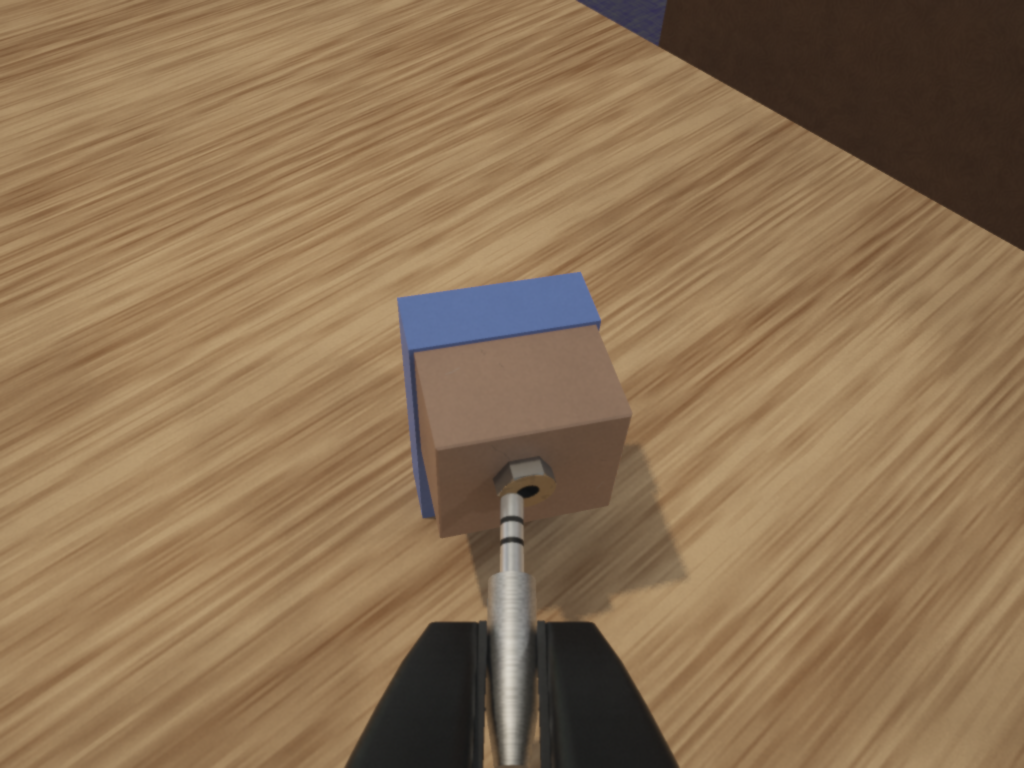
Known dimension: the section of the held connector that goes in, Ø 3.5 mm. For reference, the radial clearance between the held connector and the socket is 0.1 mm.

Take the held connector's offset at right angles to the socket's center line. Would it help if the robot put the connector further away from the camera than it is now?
Yes
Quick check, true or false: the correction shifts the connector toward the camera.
False
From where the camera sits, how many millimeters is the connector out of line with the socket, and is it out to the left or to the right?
3 mm, to the left
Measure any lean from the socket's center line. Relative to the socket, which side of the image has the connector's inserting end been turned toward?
Right
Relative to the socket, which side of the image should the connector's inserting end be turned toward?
Left
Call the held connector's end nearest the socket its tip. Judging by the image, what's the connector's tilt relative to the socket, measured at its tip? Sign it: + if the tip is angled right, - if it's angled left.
13.8°
